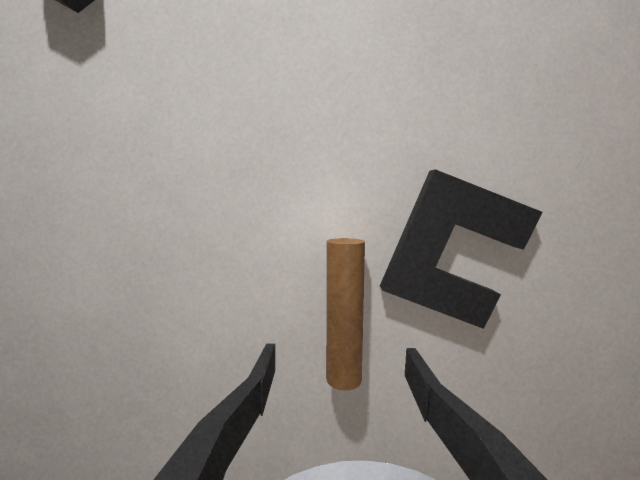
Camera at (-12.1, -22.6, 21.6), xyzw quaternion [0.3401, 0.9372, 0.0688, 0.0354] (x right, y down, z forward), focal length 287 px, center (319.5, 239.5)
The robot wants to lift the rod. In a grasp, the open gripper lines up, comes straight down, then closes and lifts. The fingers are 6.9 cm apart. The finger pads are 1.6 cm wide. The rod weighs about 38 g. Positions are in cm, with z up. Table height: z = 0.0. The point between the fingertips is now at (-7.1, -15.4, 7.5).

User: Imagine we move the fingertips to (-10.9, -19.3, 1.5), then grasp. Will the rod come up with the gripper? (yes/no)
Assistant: yes

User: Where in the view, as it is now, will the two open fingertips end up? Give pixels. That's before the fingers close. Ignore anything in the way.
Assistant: (293, 240) and (390, 243)
